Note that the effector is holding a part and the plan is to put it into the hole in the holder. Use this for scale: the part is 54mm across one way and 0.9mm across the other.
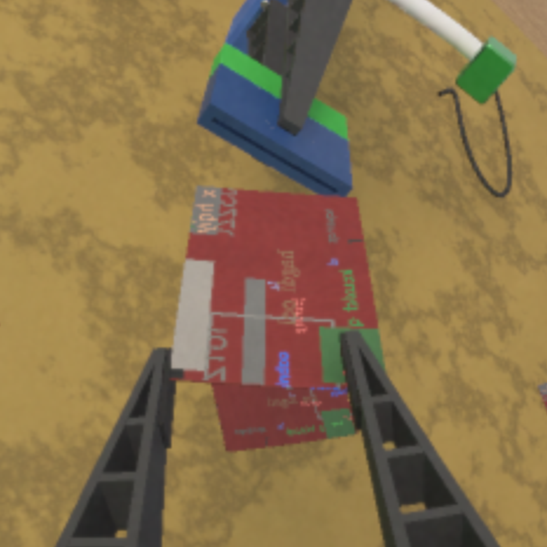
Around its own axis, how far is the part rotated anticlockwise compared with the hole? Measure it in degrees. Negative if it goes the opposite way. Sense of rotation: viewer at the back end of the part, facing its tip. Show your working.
Across its tip, its midline runs from [200, 186] to [352, 198]
Matched to the hole, that would run from [211, 156] to [339, 226]
So it's rolled about 28° anticlockwise
Answer: 28
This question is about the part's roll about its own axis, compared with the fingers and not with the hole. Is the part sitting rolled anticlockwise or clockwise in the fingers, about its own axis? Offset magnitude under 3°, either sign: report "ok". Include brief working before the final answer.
Across its tip, its midline runs from [200, 186] to [352, 198]
Square in the fingers, that would run from [201, 197] to [353, 187]
So it's rolled about 10° clockwise
Answer: Clockwise
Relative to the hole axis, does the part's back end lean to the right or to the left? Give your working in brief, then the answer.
Tip at [277, 192]
50 mm back along its center line: [278, 291]
If it were straight, that would be at [271, 291]
The difference has a component of 6.2 px to the right
At about 3.57 px/mm, that's 6.2 / 3.57 = 1.7 mm
Its back end leans asin(1.7 / 50) = 2° that way, so its tip points to the left
Answer: Right
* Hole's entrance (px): [276, 156]
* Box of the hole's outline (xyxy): [212, 118, 336, 192]
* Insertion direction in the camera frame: [-0.03, -0.44, 0.90]
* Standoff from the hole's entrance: 27.3 mm
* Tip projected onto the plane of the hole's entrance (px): [279, 151]
